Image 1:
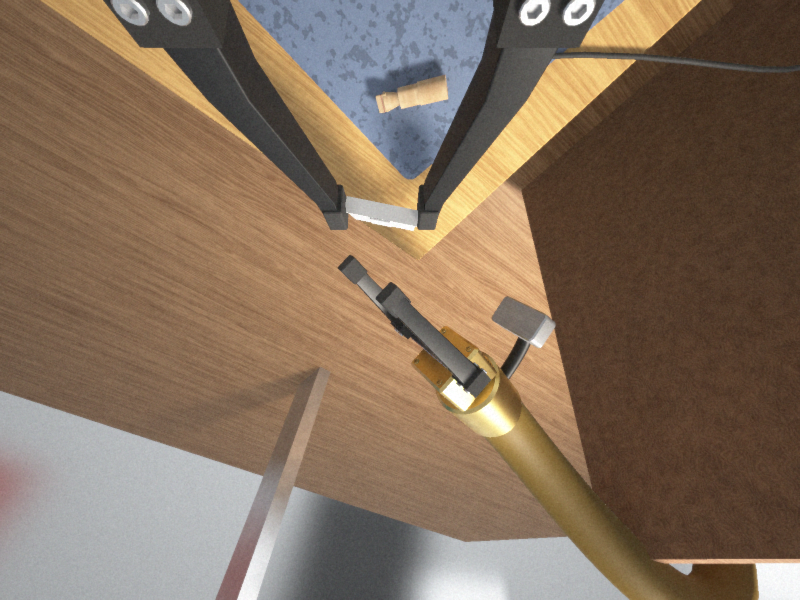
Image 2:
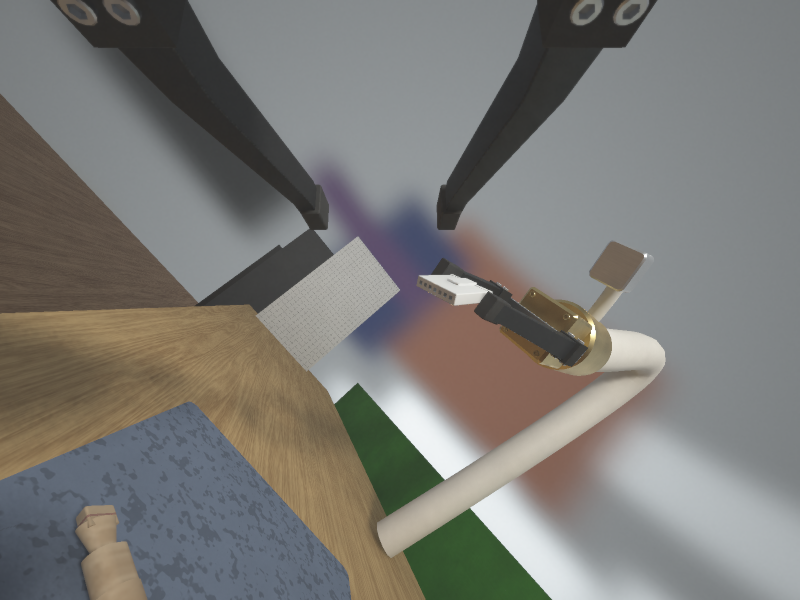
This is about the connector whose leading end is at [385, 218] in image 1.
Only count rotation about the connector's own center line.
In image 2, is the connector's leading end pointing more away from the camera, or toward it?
toward
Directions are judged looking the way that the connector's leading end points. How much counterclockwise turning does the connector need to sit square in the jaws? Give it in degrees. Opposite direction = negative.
11
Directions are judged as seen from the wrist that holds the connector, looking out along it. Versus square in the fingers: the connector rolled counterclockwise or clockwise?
clockwise
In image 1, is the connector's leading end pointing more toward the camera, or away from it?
away
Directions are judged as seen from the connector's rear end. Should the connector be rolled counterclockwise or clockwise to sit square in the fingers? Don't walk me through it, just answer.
counterclockwise
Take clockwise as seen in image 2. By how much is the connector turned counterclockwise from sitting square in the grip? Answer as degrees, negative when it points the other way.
11
